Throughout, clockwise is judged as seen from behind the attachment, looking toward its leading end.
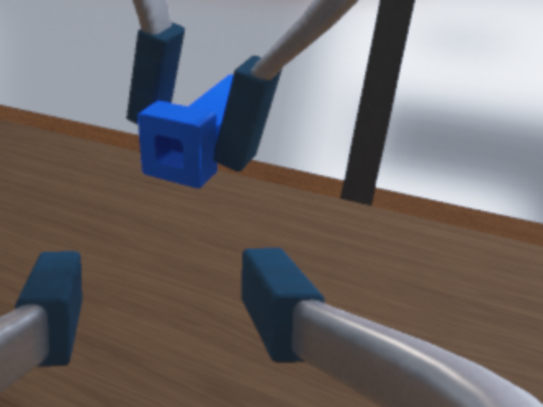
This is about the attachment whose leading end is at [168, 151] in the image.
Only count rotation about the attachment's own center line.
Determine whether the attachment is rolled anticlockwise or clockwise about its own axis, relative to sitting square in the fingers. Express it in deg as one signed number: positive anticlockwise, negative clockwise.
-14.1

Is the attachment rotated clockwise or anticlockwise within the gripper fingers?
Clockwise
